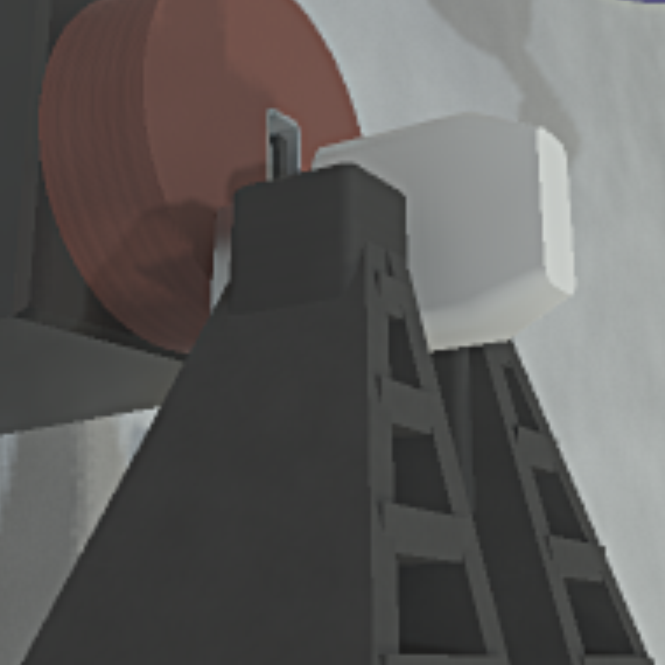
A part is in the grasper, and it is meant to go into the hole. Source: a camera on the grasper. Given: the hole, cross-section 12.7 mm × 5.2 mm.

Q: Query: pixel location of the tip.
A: (226, 275)
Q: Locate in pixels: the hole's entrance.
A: (284, 173)
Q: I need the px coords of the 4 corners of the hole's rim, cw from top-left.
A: (269, 111), (297, 127), (299, 236), (270, 224)
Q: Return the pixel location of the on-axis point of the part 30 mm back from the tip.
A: (519, 217)
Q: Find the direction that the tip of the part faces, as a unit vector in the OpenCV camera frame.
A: [-0.85, 0.21, 0.48]
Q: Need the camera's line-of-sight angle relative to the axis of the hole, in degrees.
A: 58°
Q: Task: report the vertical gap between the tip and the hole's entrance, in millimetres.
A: 1.3 mm
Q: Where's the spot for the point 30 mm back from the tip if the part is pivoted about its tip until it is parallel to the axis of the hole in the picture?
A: (520, 206)
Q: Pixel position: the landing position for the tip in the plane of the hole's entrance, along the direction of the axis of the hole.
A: (215, 277)
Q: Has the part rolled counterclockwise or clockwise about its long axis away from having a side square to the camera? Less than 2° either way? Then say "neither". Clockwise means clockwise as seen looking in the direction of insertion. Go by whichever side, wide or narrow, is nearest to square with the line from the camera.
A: Clockwise
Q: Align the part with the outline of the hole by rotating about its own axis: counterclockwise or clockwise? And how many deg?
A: Counterclockwise, 2°
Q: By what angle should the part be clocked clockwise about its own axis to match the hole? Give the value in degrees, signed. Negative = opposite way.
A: -2
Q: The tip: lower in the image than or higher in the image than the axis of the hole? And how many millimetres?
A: Lower, 8.3 mm
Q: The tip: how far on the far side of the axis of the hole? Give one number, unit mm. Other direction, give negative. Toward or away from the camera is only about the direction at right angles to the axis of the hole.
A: -16.2
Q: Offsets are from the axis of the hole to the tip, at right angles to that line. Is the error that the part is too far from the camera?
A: No
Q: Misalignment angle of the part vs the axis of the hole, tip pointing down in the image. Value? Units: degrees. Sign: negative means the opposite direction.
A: -1
